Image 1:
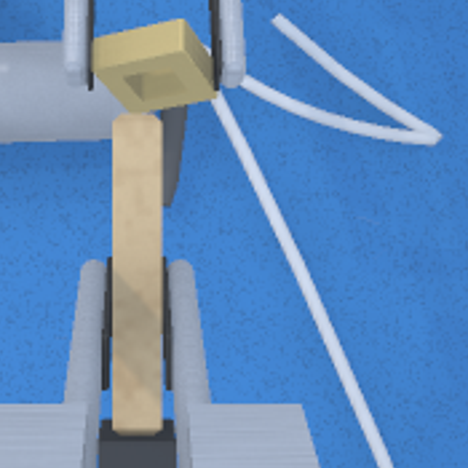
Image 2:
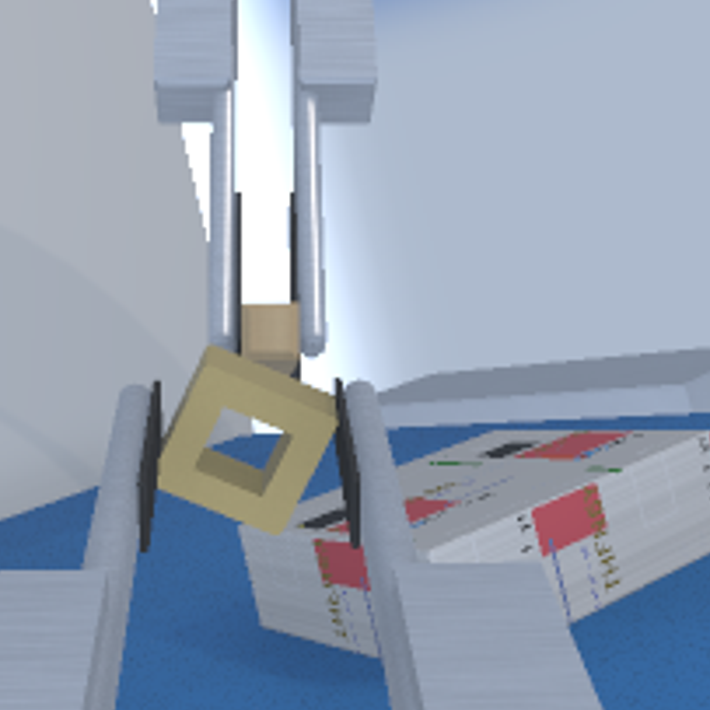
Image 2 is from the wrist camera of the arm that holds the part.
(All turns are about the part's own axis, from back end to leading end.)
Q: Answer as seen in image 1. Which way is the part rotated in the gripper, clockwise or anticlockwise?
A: anticlockwise
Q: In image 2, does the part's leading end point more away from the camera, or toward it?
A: away
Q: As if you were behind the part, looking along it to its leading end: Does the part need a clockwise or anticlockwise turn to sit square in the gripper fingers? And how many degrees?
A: anticlockwise, 24.7 degrees
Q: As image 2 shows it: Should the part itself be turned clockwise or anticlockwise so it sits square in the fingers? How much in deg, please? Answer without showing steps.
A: anticlockwise, 24.7 degrees
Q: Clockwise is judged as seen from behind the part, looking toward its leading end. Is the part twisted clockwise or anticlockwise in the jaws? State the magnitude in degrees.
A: clockwise, 24.7 degrees
